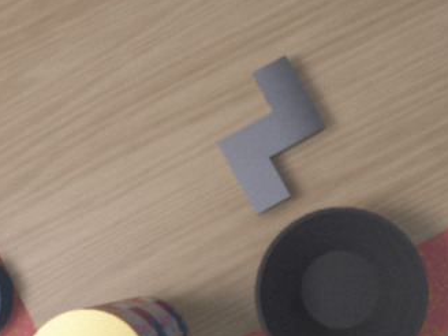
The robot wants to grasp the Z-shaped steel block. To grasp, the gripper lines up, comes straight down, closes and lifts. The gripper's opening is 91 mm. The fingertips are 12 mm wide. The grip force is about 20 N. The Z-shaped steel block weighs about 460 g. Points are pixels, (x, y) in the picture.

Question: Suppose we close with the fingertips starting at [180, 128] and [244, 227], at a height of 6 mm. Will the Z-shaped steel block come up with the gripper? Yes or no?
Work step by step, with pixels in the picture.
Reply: Way in: clear.
Between the pads: nothing. They close 8 mm to the side of it.
Answer: No
